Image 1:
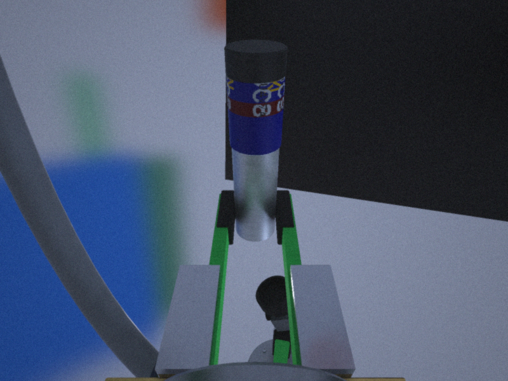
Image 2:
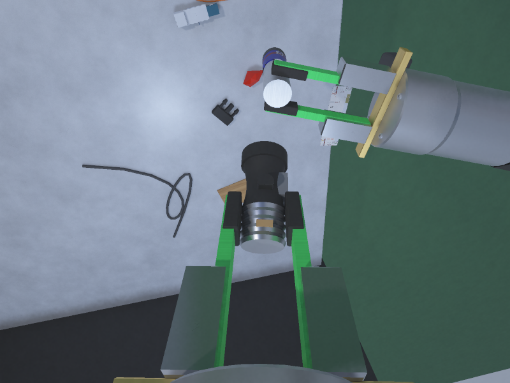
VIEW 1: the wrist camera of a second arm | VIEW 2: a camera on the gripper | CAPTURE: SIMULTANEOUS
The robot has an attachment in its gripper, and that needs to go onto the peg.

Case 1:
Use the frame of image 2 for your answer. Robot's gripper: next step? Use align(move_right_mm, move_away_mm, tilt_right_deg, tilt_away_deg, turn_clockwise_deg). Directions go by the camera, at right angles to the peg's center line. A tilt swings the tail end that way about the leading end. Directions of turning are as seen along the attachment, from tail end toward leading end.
align(11.1, -10.9, 2, -22, 0)
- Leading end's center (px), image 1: [273, 290]
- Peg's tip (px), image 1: [255, 227]
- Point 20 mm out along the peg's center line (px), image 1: [255, 251]
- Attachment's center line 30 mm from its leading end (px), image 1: [286, 313]
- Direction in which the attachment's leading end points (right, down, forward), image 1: [-0.37, -0.77, -0.51]
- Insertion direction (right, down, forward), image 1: [0.00, -0.80, -0.60]
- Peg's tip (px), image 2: [277, 94]
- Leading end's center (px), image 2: [264, 155]
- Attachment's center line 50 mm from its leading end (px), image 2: [262, 230]
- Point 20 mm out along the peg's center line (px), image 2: [278, 104]
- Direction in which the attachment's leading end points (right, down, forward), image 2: [0.03, -0.87, 0.50]
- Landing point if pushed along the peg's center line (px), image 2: [264, 108]
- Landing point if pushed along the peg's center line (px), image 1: [277, 218]
